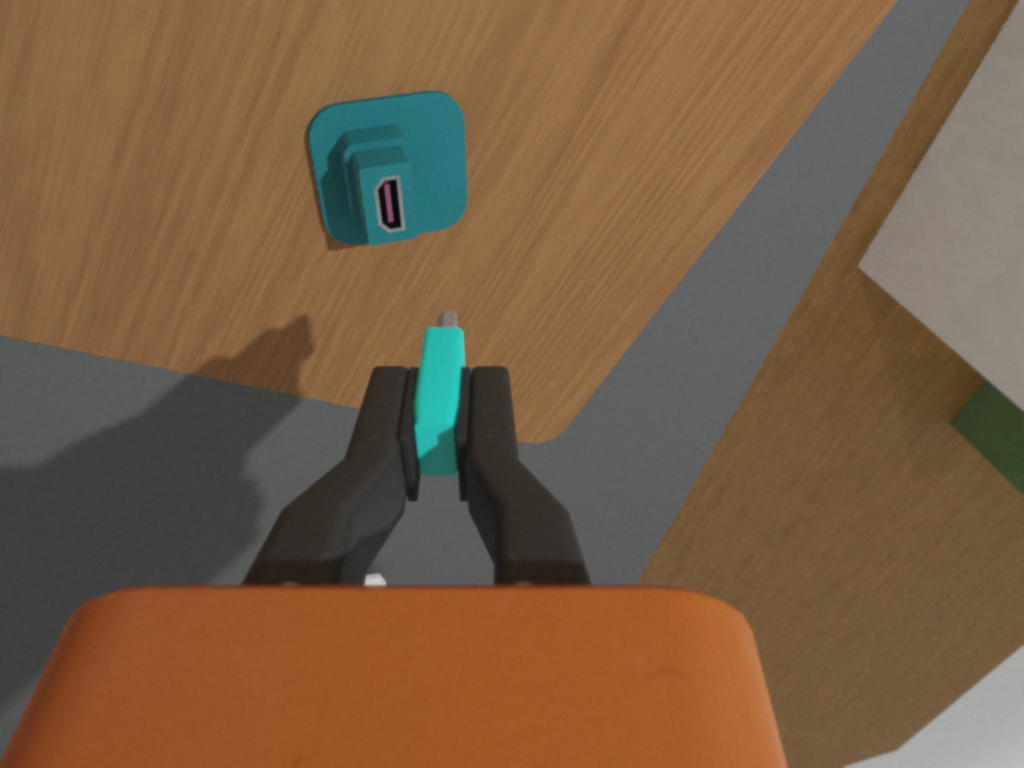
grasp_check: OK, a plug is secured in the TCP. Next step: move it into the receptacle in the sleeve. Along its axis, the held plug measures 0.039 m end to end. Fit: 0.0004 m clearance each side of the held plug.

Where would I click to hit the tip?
[448, 333]
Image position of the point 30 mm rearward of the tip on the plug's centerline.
[439, 420]
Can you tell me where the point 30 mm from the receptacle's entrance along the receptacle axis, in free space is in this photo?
[415, 266]
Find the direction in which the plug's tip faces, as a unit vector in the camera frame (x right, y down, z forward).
[0.00, -0.67, 0.74]
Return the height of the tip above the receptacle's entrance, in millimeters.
44.2 mm
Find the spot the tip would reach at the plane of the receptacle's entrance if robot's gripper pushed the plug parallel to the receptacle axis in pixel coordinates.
[406, 237]
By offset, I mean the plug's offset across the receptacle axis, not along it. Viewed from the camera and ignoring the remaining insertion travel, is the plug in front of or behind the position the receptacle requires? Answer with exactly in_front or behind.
behind
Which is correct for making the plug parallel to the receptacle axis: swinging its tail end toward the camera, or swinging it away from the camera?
Away
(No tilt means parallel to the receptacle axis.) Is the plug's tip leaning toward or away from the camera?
It's leaning away from the camera.
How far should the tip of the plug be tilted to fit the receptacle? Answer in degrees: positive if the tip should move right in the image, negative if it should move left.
-17°
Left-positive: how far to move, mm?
0.9 mm
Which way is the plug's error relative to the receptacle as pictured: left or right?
Right
